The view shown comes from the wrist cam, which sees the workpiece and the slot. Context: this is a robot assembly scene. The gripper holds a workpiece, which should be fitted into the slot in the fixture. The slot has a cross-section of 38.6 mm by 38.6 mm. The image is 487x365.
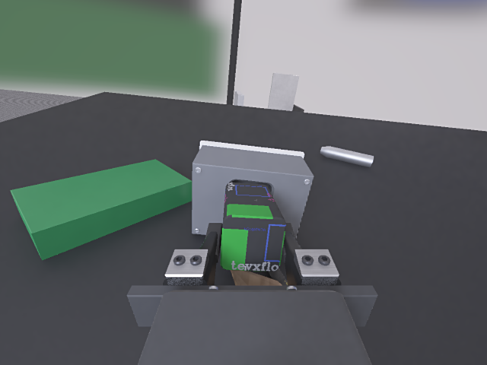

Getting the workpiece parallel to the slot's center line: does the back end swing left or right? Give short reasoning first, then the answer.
Tip at (245, 203)
50 mm back along its center line: (250, 230)
If it were straight, that would be at (245, 242)
The difference has a component of 4.7 px right
At about 1.47 px/mm, that's 4.7 / 1.47 = 3.2 mm
Its back end leans asin(3.2 / 50) = 4° that way, so its tip points left
=> Left

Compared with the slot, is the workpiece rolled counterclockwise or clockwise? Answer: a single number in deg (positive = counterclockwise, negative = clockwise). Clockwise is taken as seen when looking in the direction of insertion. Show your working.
Across its tip, its midline runs from (225, 202) to (265, 204)
Matched to the slot, that would run from (225, 201) to (265, 205)
So it's rolled about 1° counterclockwise
=> 1

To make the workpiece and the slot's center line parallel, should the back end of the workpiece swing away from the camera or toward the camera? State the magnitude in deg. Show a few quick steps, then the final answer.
Tip at (245, 203)
50 mm back along its center line: (250, 230)
If it were straight, that would be at (245, 242)
The difference has a component of 10.5 px toward the camera
At about 1.15 px/mm, that's 10.5 / 1.15 = 9.1 mm
Its back end leans asin(9.1 / 50) = 10° that way, so its tip points away from the camera
=> Away, 10°

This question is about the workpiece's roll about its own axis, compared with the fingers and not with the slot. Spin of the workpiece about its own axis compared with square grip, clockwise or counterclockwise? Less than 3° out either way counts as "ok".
Clockwise

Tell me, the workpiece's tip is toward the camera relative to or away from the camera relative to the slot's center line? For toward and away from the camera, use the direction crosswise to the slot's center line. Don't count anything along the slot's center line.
Toward

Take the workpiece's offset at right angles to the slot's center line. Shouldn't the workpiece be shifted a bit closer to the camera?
No

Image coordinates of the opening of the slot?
(249, 201)

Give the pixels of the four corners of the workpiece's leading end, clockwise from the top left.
(226, 182), (268, 185), (263, 222), (224, 220)

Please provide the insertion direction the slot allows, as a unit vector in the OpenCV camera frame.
[0.00, -0.47, 0.88]

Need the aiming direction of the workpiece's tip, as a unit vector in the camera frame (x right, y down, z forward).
[-0.06, -0.30, 0.95]

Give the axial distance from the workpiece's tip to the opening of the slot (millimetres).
12.4 mm

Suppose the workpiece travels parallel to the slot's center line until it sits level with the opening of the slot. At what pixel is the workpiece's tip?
(245, 196)
